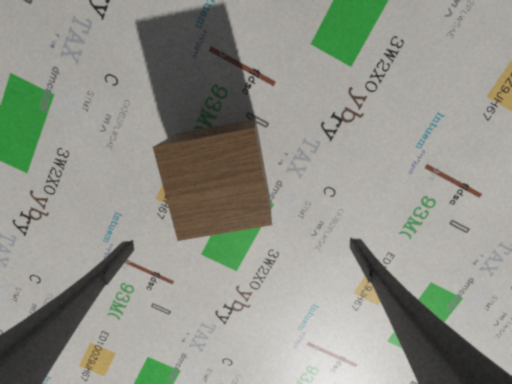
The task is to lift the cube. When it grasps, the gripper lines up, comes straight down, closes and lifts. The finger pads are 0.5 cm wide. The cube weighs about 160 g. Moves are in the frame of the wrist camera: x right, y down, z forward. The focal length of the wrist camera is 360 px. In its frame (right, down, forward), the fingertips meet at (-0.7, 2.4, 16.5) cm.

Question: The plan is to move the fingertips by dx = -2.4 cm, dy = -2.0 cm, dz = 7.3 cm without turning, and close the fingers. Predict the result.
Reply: It's held firmly, and lifts cleanly.

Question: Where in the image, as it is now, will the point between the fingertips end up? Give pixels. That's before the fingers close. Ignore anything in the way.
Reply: (209, 197)

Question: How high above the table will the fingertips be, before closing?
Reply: 5.6 cm
